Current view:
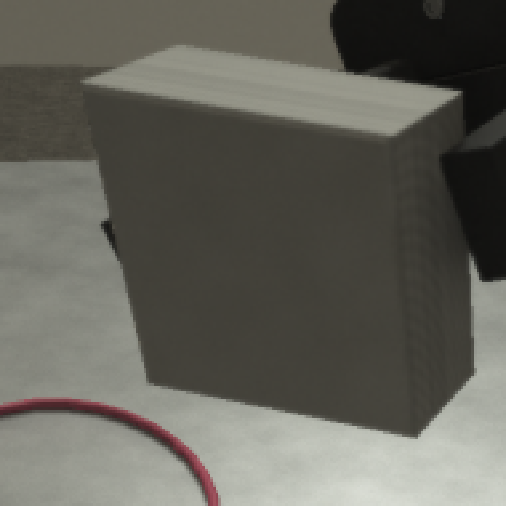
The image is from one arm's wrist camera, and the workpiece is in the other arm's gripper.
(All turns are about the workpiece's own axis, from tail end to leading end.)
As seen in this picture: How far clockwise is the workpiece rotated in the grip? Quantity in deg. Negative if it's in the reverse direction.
19
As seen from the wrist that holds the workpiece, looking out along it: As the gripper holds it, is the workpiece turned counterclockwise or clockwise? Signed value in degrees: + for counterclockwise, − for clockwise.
19
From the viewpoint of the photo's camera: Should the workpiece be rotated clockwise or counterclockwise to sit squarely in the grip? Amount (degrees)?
19° counterclockwise
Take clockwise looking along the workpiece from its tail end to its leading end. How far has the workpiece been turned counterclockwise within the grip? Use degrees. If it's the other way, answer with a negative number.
19
